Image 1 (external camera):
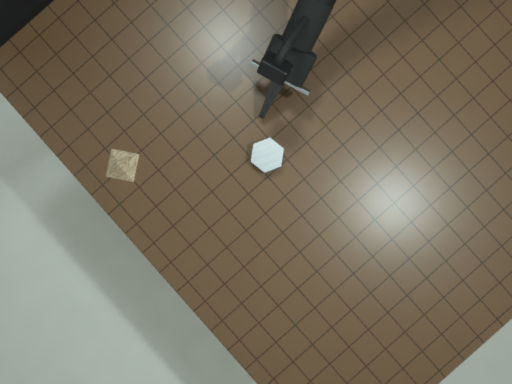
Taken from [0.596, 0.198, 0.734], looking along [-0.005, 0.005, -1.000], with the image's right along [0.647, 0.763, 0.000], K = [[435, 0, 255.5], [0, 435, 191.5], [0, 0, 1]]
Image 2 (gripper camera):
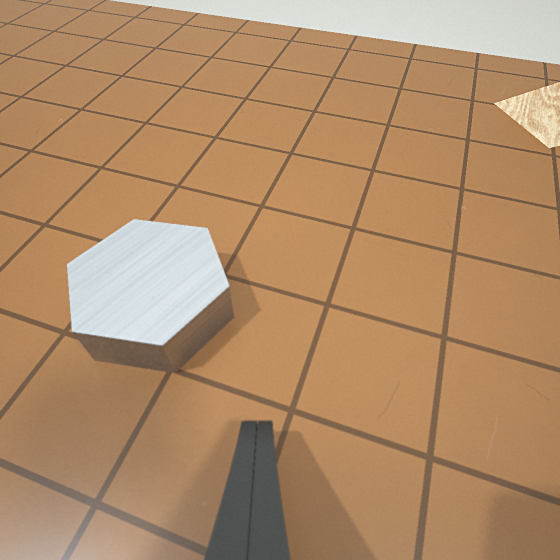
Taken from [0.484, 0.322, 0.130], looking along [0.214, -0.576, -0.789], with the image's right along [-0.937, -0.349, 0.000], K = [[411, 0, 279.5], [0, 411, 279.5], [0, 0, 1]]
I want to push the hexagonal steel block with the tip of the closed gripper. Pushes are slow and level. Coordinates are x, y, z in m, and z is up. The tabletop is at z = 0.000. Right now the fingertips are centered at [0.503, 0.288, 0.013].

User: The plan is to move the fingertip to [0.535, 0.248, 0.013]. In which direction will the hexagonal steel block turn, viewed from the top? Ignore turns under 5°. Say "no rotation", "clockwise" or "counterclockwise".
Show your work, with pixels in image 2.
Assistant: The push goes from [257, 428] to [218, 288].
In image 2, it goes mostly up.
The center of mass is at [153, 291]. Projected to the push's height, it's at [151, 286].
The push's line passes right of the center of mass.
Pushing up, right of the center of mass, turns it counterclockwise.
Answer: counterclockwise
